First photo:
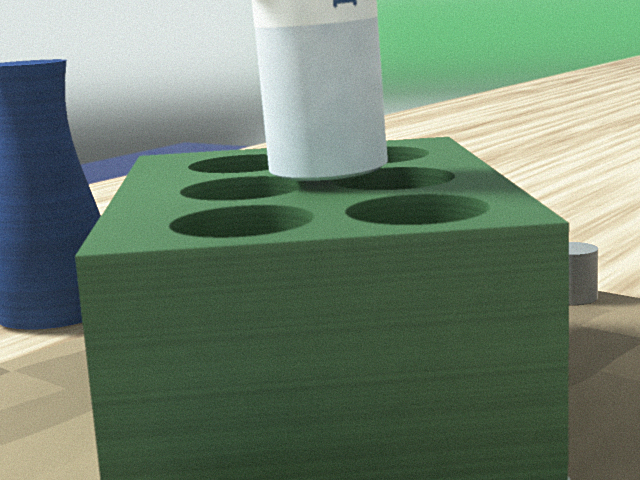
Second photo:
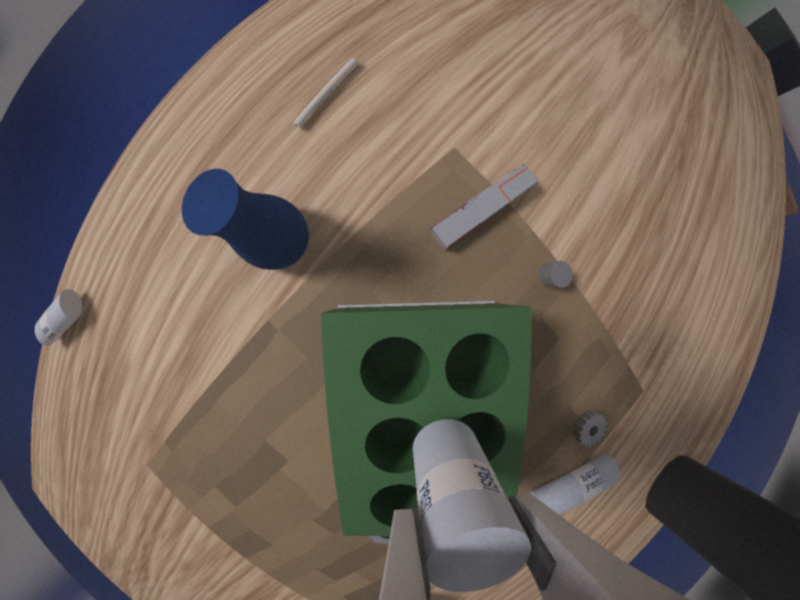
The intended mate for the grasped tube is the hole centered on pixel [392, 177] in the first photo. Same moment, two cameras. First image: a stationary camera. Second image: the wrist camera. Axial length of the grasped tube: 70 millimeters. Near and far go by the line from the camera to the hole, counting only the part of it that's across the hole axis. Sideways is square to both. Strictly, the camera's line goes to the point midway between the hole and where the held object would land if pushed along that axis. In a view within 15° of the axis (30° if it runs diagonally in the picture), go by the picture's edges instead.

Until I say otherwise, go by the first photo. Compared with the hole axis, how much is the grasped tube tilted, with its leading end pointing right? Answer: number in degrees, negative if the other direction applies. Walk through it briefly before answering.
Leading end at (328, 169)
30 mm back along its center line: (318, 42)
If it were straight, that would be at (322, 41)
The difference has a component of 4.1 px left
At about 4.31 px/mm, that's 4.1 / 4.31 = 1.0 mm
Its tail end leans asin(1.0 / 30) = 2° that way, so its leading end points right
So: 2
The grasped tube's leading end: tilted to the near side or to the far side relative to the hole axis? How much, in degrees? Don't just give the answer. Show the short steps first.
If it were straight, the grasped tube would be seen about 80° from end-on
It's seen about 79° from end-on
Its tail end leans 80 - 79 = 1° to the near side, so its leading end points to the far side
So: 1° to the far side
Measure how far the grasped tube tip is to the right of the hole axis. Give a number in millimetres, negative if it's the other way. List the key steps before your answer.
Leading end at (328, 169), hole at (392, 177)
Gap along the axis ≈ 3.1 mm
Pushed straight in, it lands at (329, 181)
Its miss has a component of 63.6 px left
Scale that way ≈ 4.17 px/mm
Offset = 63.6 / 4.17 = 15.3 mm
So: -15.3
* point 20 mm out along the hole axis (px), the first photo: (389, 94)
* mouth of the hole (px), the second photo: (475, 440)
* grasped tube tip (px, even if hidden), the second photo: (444, 446)
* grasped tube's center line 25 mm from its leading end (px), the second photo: (453, 476)
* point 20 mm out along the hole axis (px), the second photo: (488, 461)
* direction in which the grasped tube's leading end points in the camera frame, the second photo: [-0.01, -0.04, 1.00]
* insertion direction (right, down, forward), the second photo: [-0.04, -0.02, 1.00]
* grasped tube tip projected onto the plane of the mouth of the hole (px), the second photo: (443, 443)
